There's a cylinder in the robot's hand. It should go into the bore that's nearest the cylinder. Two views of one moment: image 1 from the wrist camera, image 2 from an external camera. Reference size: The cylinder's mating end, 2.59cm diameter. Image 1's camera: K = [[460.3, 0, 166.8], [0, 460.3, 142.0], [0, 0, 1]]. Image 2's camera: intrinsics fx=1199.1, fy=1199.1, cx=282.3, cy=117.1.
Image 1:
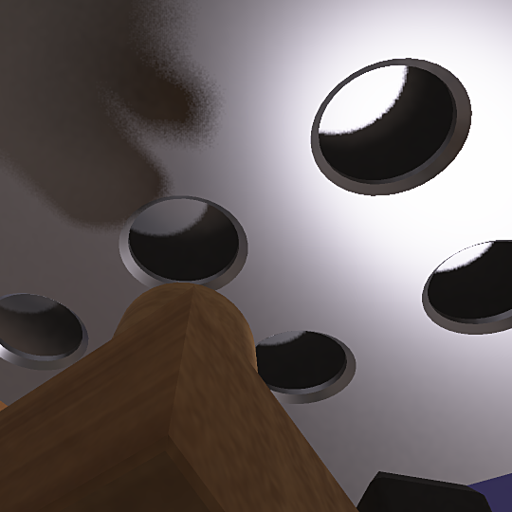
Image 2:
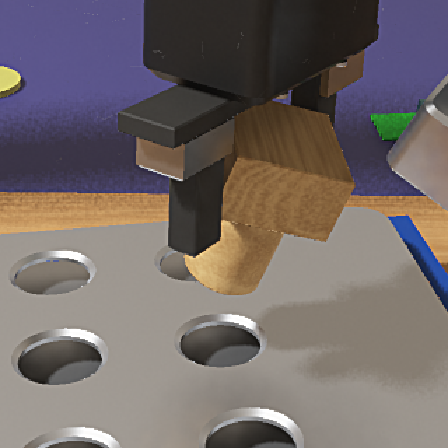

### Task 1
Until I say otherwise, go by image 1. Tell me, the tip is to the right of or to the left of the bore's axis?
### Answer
right
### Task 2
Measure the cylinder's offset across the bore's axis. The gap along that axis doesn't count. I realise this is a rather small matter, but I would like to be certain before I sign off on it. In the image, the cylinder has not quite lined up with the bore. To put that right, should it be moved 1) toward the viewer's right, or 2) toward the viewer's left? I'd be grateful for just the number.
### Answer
2
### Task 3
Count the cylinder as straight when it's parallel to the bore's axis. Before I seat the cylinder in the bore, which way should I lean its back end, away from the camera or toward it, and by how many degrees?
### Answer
Away from the camera, by 21 degrees.
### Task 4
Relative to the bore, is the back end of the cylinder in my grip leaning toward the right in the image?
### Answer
No
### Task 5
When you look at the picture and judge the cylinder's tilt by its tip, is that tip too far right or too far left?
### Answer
The tip is too far right.
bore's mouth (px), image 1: [182, 249]
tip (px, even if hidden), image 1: [185, 345]
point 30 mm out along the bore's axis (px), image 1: [177, 358]
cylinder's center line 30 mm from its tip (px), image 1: [162, 477]
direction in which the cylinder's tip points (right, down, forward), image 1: [0.13, -0.12, 0.98]
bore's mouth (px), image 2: [220, 339]
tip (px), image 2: [220, 271]
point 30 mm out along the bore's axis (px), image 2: [221, 261]
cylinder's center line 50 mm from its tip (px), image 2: [279, 148]
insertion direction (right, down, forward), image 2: [-0.03, 0.91, 0.40]
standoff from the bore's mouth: 27.4 mm
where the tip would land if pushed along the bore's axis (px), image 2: [219, 342]
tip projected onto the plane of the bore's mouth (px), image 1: [188, 248]
